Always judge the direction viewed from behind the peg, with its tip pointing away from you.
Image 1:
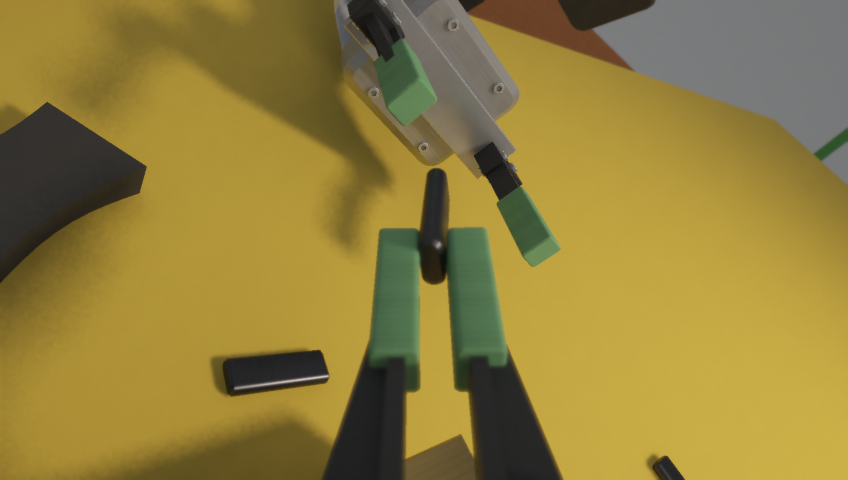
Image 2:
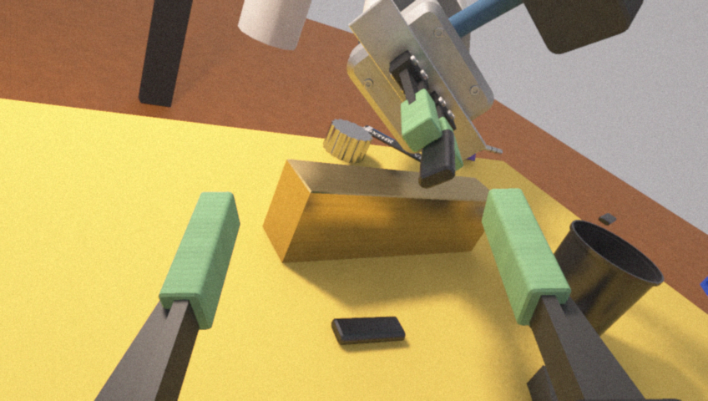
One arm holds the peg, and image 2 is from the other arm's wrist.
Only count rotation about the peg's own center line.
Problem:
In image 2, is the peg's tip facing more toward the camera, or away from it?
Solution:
toward
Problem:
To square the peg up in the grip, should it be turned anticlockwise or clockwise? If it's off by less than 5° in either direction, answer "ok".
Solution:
clockwise
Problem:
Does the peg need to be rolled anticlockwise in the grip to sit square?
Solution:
no
